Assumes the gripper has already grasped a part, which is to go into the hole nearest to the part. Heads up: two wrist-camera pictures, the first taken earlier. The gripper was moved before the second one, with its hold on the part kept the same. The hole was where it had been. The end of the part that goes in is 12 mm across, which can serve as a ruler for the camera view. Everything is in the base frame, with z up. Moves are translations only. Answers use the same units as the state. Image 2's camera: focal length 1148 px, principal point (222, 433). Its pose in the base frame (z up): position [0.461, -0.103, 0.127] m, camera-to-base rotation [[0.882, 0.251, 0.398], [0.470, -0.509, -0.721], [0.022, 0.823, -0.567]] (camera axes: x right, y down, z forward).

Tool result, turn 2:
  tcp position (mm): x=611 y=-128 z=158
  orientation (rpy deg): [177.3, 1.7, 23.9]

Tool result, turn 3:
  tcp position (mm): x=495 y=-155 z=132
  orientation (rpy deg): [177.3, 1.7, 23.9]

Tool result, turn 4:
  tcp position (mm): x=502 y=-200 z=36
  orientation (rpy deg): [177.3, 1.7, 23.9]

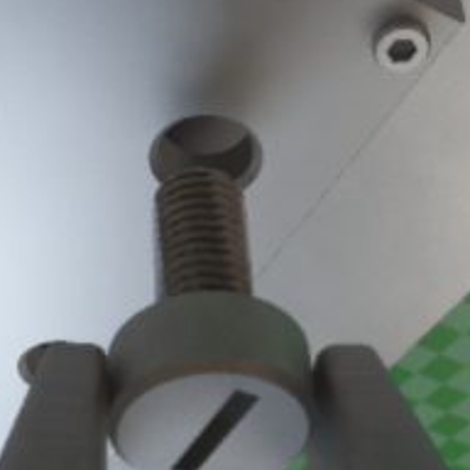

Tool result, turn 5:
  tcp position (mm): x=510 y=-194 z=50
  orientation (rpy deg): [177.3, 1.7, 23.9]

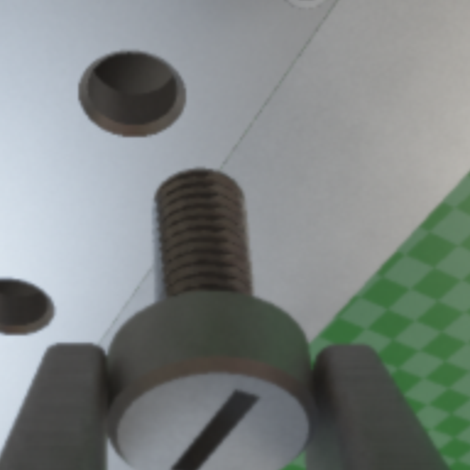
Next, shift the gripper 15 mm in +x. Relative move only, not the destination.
x=15 y=0 z=0
